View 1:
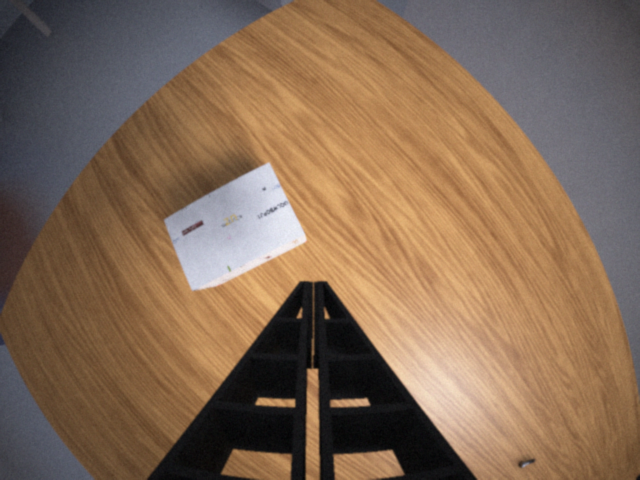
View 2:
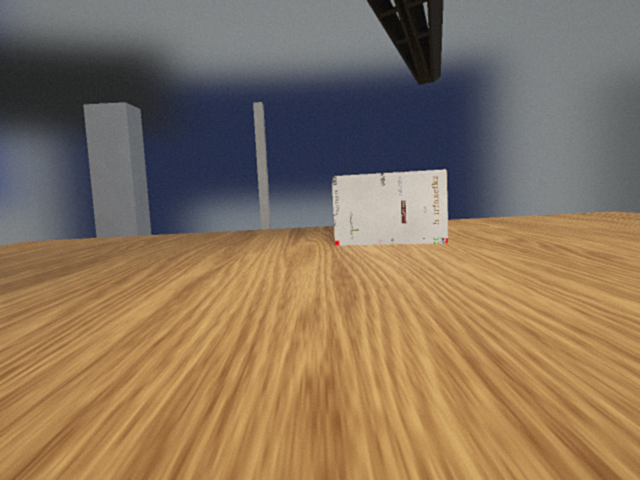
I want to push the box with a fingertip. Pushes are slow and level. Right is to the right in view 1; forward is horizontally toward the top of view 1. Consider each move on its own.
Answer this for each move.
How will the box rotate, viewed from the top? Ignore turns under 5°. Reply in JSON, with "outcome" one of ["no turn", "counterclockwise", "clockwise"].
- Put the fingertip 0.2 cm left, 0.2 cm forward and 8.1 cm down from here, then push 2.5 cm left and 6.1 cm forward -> {"outcome": "counterclockwise"}
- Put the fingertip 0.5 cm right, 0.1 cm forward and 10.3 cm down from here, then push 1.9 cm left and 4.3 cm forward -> {"outcome": "counterclockwise"}
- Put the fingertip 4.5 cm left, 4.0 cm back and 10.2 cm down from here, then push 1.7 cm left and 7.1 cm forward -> {"outcome": "clockwise"}
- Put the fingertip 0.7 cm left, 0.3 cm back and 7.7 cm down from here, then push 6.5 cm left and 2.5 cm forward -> {"outcome": "clockwise"}
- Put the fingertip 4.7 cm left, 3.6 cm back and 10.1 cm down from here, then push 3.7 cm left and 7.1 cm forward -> {"outcome": "clockwise"}
